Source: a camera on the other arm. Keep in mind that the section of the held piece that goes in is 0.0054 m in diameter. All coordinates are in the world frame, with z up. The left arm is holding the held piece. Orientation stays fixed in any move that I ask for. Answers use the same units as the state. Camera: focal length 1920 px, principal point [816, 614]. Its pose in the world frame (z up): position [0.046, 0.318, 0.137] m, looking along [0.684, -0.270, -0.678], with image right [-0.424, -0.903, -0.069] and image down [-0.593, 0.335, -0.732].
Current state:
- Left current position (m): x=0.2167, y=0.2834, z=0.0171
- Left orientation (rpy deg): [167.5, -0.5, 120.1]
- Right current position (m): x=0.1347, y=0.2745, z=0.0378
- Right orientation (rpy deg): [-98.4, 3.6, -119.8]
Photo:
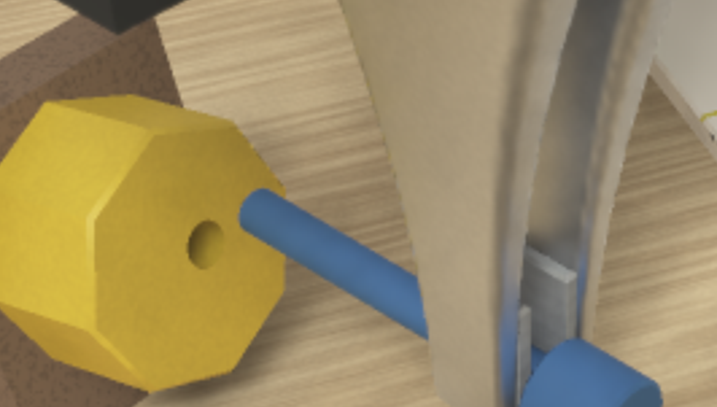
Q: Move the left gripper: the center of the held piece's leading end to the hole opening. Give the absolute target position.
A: x=0.2190, y=0.2896, z=0.0132

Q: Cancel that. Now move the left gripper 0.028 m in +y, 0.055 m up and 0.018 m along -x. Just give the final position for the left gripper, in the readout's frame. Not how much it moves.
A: x=0.1987, y=0.3114, z=0.0721

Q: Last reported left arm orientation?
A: [167.5, -0.5, 120.1]
